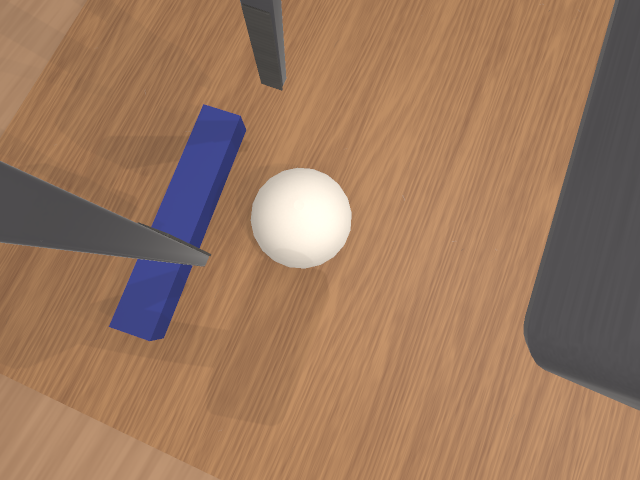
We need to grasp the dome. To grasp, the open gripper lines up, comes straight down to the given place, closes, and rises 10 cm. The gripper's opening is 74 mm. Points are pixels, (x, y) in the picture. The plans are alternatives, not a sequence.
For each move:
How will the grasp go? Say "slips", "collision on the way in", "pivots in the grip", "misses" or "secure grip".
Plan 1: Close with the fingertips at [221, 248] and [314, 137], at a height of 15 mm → slips
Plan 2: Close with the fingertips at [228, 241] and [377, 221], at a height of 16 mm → slips
